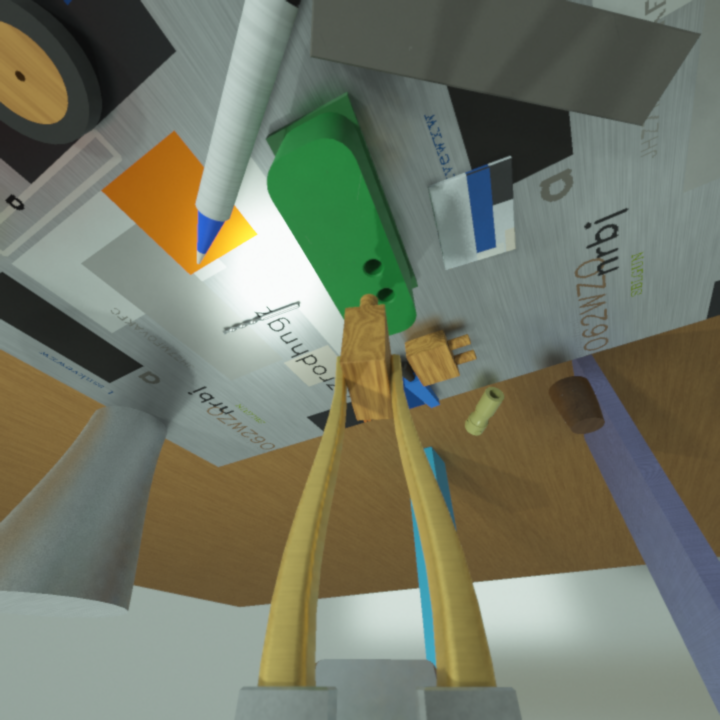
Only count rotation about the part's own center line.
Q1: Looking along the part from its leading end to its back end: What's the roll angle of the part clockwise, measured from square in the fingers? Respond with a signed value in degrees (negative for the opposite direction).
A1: 7.0
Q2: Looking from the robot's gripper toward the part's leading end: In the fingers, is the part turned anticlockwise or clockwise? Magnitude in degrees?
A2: anticlockwise, 7.0 degrees
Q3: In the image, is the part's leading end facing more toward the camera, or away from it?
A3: away
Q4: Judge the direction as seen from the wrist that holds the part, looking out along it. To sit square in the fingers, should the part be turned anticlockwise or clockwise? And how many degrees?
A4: clockwise, 7.0 degrees
